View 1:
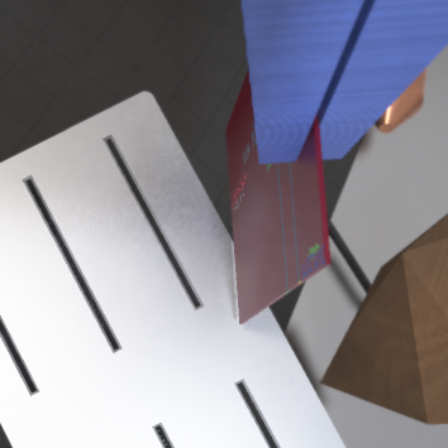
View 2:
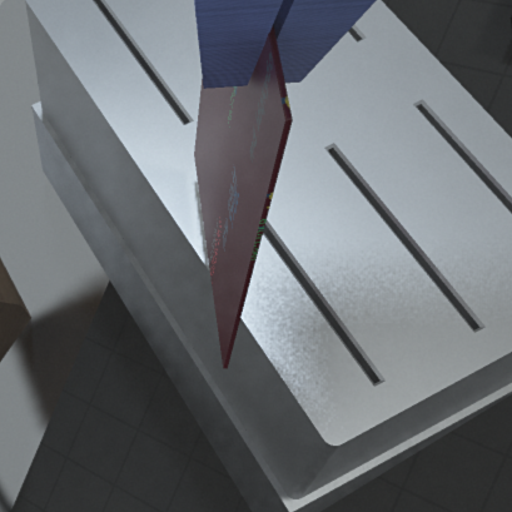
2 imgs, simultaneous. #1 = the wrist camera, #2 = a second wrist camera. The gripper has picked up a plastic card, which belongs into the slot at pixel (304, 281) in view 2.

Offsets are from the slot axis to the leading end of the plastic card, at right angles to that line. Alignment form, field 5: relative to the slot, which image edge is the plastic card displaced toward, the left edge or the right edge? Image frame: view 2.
Left edge
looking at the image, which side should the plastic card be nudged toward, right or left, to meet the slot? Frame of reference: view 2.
right
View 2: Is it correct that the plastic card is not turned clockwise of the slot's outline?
No
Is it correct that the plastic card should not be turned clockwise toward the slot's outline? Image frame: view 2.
Yes
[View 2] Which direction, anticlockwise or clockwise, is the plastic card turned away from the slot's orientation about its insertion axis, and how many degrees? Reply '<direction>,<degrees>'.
clockwise,24
